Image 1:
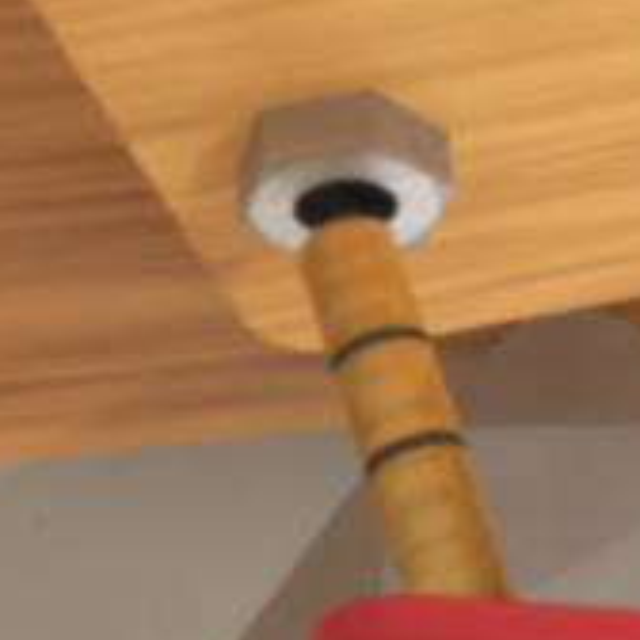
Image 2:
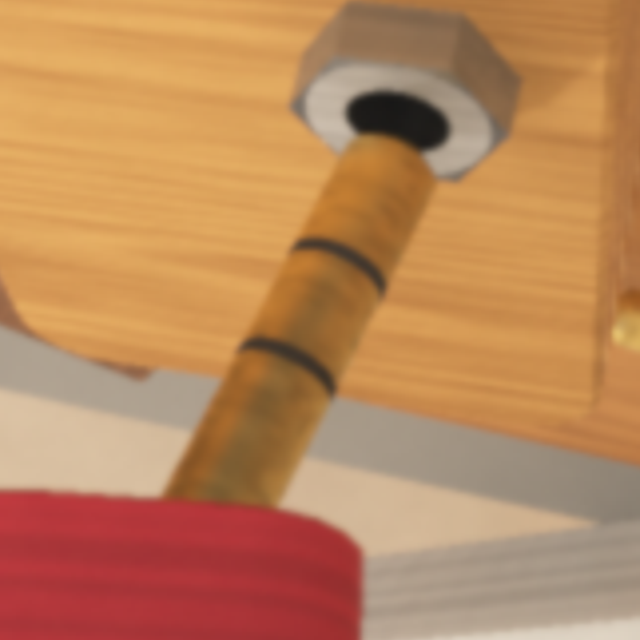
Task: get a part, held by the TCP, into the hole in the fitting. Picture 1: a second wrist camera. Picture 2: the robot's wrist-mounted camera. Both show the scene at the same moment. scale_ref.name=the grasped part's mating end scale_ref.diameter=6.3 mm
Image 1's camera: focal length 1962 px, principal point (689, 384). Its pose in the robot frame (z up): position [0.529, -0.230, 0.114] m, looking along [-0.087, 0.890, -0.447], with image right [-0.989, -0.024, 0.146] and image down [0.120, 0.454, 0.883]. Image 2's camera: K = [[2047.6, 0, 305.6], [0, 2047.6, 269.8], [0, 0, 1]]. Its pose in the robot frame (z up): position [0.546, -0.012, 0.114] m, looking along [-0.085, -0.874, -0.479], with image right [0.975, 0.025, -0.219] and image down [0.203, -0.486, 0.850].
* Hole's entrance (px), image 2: (397, 121)

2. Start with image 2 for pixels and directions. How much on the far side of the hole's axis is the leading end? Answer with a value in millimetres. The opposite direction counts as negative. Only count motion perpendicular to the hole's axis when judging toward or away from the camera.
0.5
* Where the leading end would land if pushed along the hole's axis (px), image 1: (339, 204)
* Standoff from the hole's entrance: 2.3 mm
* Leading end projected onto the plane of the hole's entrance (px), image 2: (403, 127)
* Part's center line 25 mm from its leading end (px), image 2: (226, 488)
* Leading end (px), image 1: (341, 234)
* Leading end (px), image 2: (396, 157)

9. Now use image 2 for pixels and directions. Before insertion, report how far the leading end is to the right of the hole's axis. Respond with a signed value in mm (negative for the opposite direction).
0.4
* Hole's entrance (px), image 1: (346, 207)
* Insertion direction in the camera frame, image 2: [0.22, -0.85, 0.48]

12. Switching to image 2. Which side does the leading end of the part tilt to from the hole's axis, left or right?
Right

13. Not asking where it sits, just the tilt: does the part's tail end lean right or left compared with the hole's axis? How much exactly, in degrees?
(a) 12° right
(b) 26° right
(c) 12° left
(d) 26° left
c
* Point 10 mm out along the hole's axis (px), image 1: (357, 341)
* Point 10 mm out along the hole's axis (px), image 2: (365, 255)

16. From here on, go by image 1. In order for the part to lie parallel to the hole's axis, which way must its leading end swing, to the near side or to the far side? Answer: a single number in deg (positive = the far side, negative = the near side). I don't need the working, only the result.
0
